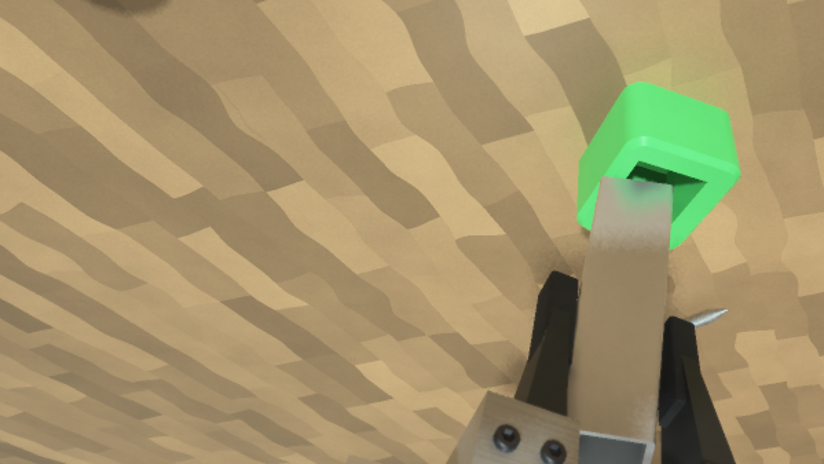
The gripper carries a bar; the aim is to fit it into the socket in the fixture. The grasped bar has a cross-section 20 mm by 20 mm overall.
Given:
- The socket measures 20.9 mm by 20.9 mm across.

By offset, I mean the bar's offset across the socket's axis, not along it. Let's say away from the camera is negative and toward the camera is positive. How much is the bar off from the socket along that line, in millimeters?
-1.8 mm
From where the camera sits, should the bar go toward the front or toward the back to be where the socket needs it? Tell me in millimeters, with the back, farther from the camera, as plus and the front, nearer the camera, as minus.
-1.8 mm
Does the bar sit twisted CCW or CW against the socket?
It sits twisted 22° CCW.
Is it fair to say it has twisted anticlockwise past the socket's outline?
Yes
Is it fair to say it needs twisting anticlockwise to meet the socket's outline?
No
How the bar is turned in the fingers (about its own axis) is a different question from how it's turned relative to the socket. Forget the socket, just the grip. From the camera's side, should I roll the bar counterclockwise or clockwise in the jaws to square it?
clockwise
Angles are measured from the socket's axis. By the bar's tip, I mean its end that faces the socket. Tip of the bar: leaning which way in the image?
Right
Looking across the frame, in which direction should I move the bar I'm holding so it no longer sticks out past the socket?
To the right.
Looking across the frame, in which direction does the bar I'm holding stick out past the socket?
To the left.
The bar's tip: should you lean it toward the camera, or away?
toward
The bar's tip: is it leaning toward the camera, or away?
away
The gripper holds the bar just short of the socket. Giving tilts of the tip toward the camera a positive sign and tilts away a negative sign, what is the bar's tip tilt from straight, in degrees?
-4°
